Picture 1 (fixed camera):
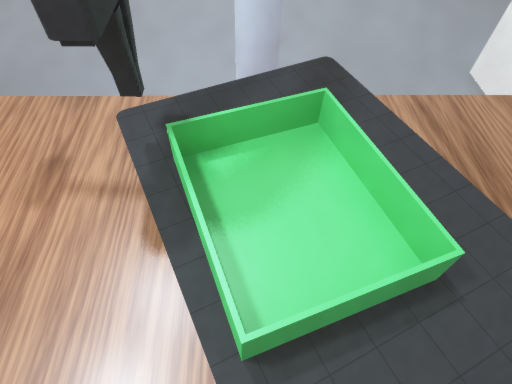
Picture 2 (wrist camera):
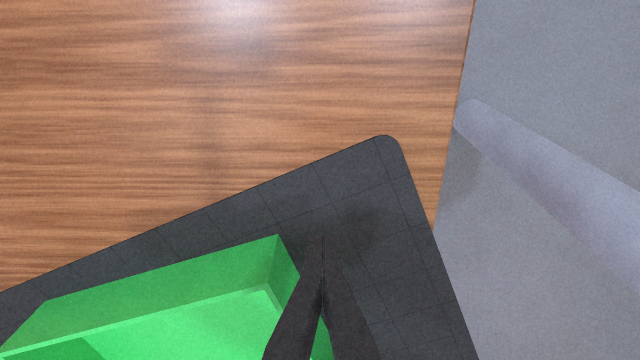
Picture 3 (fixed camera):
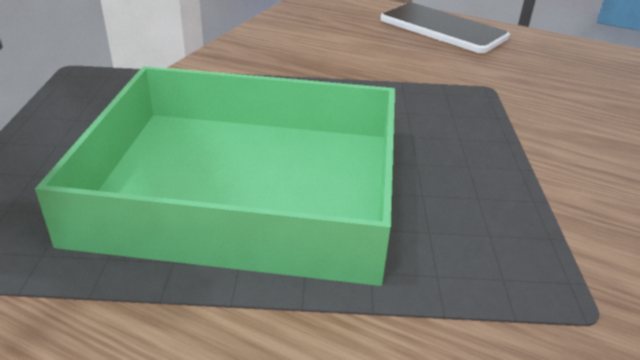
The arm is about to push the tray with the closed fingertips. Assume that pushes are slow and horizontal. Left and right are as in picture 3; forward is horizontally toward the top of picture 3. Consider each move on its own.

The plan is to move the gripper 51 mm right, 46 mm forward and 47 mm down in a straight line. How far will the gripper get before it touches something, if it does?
About 54 mm

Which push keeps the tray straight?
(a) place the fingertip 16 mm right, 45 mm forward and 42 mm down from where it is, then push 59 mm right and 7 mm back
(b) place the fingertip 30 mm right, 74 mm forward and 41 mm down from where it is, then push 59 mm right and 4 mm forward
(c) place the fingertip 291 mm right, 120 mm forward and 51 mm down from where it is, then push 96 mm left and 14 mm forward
(b)

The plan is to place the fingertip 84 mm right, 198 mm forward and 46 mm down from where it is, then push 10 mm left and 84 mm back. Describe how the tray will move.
It slides, and turns counterclockwise by about 25° (seen from above).

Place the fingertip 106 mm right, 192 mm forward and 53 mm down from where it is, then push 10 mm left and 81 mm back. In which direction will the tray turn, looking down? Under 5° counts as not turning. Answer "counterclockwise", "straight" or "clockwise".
counterclockwise

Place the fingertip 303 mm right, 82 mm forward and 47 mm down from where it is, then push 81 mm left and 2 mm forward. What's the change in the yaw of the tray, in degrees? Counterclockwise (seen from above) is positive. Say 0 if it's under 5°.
0

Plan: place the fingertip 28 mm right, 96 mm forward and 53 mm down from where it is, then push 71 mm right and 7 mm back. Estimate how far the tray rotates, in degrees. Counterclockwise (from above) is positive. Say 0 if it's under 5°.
0

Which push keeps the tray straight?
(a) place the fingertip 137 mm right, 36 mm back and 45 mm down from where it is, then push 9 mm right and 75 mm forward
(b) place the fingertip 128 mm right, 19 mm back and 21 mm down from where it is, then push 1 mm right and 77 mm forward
(a)

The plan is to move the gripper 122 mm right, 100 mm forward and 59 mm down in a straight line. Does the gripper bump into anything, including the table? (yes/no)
yes

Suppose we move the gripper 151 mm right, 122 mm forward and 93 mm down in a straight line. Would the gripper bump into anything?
Yes.

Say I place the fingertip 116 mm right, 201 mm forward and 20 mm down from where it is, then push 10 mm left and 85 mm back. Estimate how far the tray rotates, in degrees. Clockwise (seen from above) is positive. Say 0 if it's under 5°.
-19

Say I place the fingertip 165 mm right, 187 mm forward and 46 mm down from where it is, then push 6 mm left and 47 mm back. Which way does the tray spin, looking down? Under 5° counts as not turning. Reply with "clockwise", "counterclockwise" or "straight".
straight

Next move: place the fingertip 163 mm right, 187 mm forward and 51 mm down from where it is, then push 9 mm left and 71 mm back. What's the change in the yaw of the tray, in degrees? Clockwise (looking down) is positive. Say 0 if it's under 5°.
0
